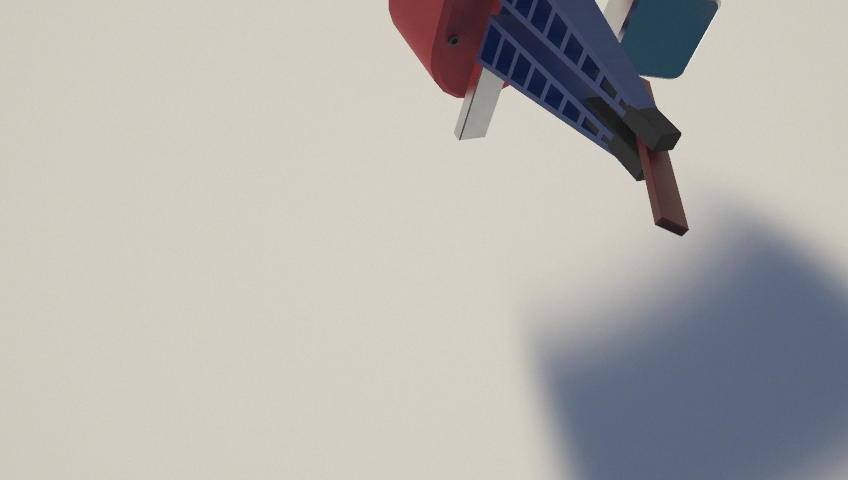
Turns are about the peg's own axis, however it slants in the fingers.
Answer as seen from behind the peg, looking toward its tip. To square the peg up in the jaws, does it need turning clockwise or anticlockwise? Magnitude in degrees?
clockwise, 13 degrees
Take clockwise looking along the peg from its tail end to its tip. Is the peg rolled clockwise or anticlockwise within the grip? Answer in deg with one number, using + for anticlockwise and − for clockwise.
13
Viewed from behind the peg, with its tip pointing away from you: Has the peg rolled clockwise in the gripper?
no
